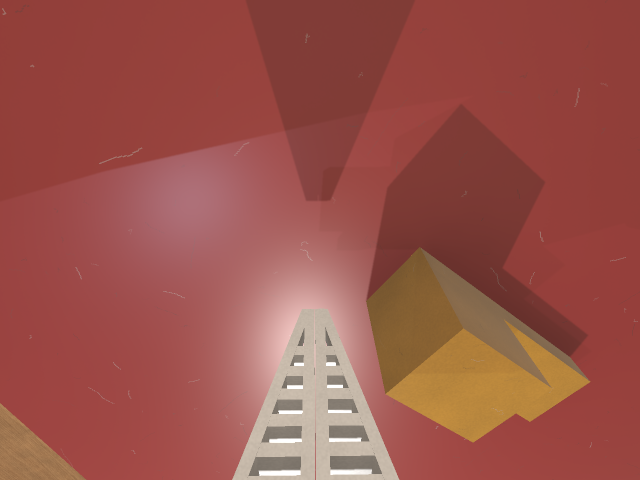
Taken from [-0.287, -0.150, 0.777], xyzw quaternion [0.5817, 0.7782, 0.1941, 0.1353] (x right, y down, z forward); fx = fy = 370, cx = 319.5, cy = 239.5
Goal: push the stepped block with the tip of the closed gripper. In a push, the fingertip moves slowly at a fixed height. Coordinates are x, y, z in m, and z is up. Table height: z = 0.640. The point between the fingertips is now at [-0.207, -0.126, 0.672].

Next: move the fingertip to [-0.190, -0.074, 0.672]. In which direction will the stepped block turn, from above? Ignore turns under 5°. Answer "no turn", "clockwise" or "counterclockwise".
counterclockwise

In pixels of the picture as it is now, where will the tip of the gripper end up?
[430, 374]

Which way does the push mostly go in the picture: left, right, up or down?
right

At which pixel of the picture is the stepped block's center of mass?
[467, 346]

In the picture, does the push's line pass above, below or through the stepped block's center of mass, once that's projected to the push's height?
Below it
